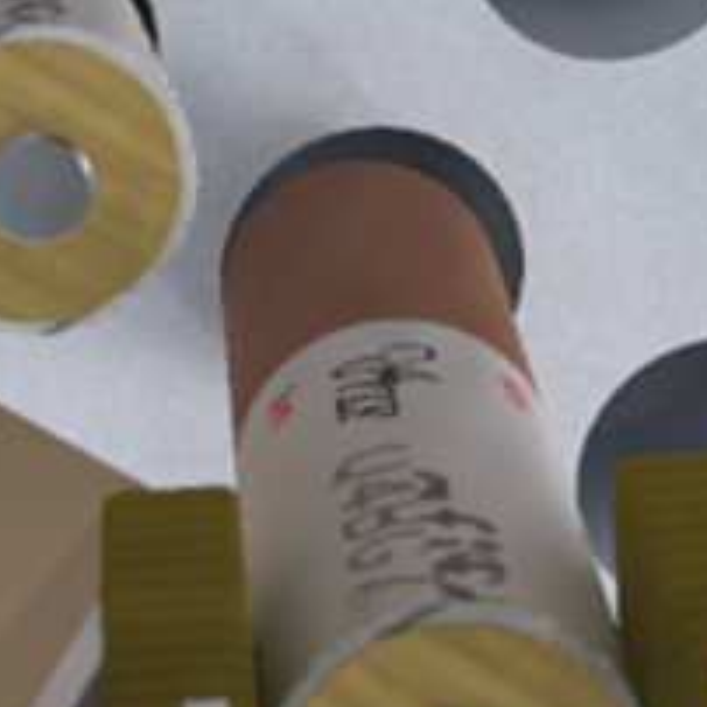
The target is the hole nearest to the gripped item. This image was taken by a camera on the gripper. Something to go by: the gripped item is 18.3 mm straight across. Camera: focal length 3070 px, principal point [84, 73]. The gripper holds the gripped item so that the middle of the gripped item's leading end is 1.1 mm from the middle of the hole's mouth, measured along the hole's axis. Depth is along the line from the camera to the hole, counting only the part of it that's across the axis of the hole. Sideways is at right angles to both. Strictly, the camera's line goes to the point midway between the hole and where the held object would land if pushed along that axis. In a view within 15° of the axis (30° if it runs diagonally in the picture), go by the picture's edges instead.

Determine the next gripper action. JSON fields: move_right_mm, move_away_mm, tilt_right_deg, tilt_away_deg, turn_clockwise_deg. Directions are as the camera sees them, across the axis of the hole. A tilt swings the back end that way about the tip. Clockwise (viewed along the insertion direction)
{"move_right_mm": 1.3, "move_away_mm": 0.0, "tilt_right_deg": 6, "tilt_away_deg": 1, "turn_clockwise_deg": 0}
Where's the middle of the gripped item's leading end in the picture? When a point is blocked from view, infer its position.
[359, 289]
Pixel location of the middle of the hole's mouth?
[372, 274]
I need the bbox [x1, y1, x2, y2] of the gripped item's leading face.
[221, 159, 496, 416]
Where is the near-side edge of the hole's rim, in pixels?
[300, 147]
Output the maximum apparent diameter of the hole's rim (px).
308 px
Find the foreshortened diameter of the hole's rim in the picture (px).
288 px
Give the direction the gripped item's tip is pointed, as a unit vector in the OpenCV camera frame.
[0.01, -0.28, 0.96]
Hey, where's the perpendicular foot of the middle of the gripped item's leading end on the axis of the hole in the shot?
[375, 279]
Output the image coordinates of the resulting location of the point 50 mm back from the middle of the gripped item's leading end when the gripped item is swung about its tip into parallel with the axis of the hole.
[531, 598]
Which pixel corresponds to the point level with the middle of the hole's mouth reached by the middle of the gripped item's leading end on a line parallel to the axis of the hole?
[356, 284]
